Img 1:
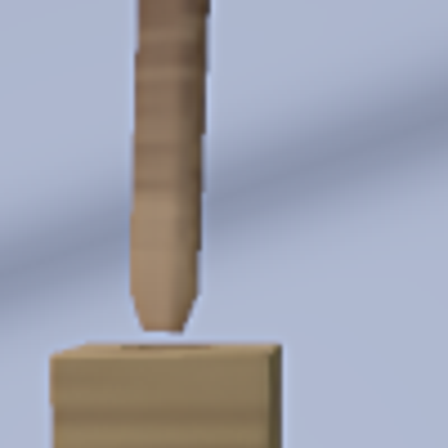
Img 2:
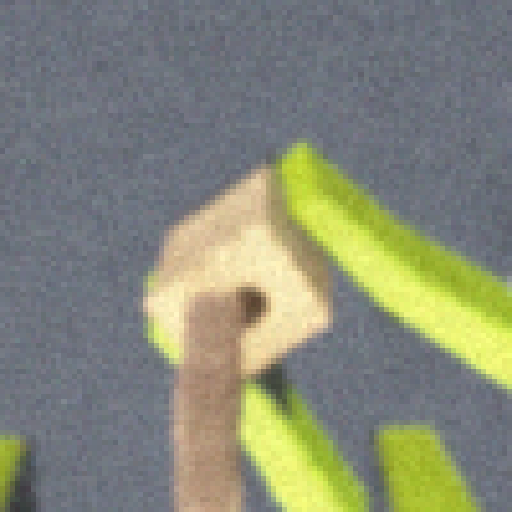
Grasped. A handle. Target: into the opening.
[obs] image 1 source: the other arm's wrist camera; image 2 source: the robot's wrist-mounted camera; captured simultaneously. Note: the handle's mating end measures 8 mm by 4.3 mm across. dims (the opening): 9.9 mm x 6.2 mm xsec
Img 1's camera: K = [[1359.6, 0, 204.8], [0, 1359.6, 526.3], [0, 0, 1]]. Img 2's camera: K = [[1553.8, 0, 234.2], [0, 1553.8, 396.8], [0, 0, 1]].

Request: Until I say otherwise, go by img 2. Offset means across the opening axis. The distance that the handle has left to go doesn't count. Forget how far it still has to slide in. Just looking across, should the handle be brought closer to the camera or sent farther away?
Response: farther away

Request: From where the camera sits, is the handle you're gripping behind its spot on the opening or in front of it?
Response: In front

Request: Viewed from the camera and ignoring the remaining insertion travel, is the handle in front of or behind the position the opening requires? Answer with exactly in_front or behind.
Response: in_front

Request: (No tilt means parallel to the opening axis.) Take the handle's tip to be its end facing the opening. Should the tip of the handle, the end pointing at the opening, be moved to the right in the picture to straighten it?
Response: Yes

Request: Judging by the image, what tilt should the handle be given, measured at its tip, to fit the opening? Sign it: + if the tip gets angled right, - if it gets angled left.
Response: 2°

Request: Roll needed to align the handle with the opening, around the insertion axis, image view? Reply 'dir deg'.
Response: ccw 34

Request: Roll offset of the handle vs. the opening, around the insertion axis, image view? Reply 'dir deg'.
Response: cw 34

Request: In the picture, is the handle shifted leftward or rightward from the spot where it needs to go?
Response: It's shifted leftward.

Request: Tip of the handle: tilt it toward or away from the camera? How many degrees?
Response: Toward, 2°

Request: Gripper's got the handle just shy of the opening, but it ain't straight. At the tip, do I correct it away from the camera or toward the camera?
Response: Toward

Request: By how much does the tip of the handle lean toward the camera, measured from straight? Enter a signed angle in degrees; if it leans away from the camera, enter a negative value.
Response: -2°
